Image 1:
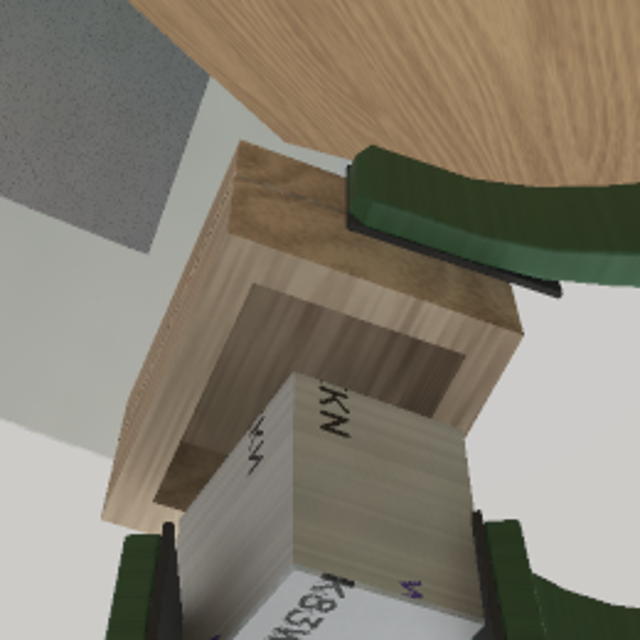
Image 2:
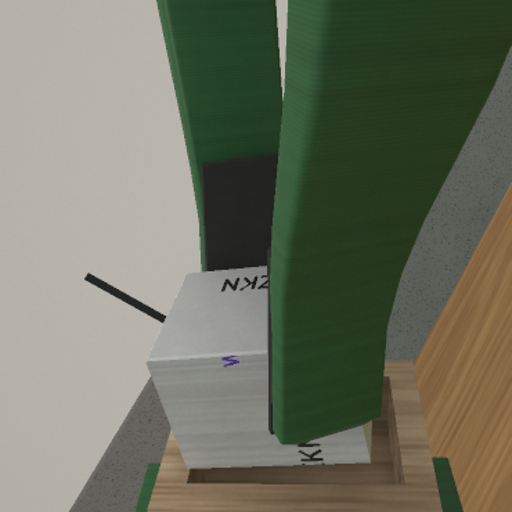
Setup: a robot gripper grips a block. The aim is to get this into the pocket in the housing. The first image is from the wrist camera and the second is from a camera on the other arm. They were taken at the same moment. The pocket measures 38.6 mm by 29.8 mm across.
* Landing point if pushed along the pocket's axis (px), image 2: (287, 434)
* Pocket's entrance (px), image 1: (305, 430)
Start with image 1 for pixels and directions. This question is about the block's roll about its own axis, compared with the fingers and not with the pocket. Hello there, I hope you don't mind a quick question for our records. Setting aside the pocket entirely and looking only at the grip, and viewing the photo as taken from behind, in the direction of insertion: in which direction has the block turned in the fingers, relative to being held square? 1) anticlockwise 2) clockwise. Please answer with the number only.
2
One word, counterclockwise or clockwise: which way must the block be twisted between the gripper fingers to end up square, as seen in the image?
counterclockwise
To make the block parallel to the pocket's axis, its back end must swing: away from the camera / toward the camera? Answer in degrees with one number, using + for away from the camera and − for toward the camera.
-11
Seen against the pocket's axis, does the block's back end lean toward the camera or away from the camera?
Away
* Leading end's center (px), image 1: (317, 473)
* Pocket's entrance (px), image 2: (298, 424)
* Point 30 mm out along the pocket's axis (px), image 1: (301, 616)
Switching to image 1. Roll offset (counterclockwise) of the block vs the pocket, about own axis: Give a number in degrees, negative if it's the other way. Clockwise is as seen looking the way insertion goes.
-6
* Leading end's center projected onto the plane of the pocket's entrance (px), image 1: (317, 447)
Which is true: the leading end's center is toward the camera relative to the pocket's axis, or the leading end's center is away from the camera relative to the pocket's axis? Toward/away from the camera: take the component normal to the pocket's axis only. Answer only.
Away
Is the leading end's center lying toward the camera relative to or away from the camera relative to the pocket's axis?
Away
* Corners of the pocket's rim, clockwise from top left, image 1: (253, 282), (466, 355), (351, 562), (152, 502)
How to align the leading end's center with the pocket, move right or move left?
Left
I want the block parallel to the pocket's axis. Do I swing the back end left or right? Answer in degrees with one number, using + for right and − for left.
-1
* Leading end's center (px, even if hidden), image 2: (286, 413)
